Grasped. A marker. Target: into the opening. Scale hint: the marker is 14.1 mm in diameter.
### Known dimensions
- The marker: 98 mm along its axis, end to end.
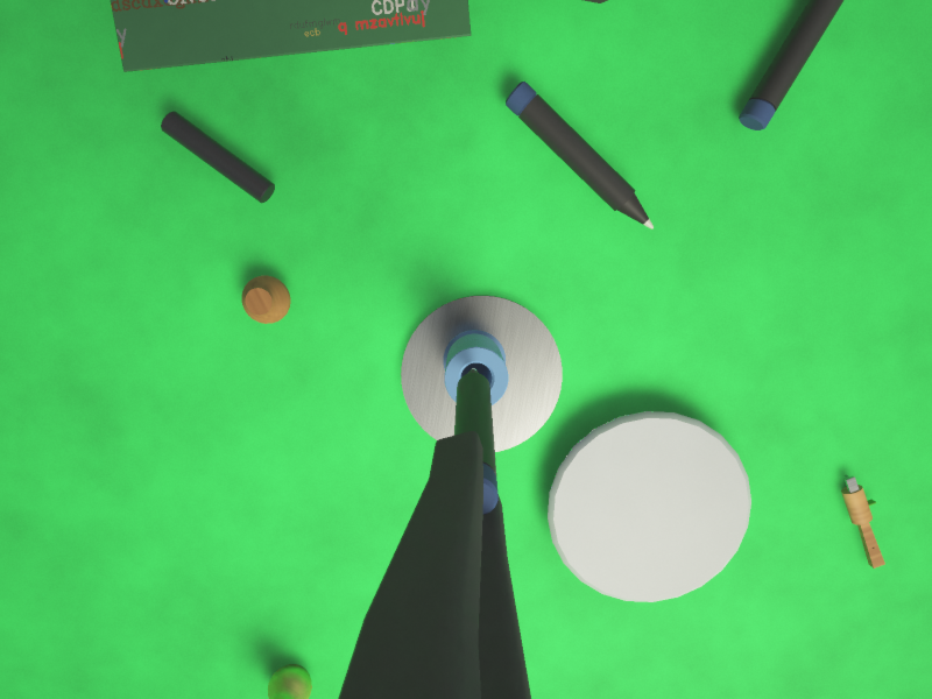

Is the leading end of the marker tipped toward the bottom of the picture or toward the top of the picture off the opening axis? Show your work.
Leading end at x=473, y=369
50 mm back along its center line: x=473, y=420
If it were straight, that would be at x=475, y=397
The difference has a component of 24.6 px toward the bottom of the picture
At about 2.6 px/mm, that's 24.6 / 2.6 = 9.5 mm
Its tail end leans asin(9.5 / 50) = 11° that way, so its leading end points toward the top of the picture
=> up

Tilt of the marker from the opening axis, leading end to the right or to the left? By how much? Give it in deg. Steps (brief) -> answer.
Leading end at x=473, y=369
50 mm back along its center line: x=473, y=420
If it were straight, that would be at x=475, y=397
The difference has a component of 2.0 px to the left
At about 2.69 px/mm, that's 2.0 / 2.69 = 0.7 mm
Its tail end leans asin(0.7 / 50) = 1° that way, so its leading end points to the right
=> 1° right

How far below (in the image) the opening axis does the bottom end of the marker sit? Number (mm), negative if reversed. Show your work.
Leading end at x=473, y=369, opening at x=476, y=378
Gap along the axis ≈ 2.2 mm
Pushed straight in, it lands at x=473, y=368
Its miss has a component of 10.3 px toward the top of the picture
Scale that way ≈ 2.11 px/mm
Offset = 10.3 / 2.11 = 4.9 mm
=> -4.9
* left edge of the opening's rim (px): x=460, y=378
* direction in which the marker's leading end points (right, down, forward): [0.01, -0.35, 0.94]
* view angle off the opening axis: 13°
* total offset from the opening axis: 5.1 mm
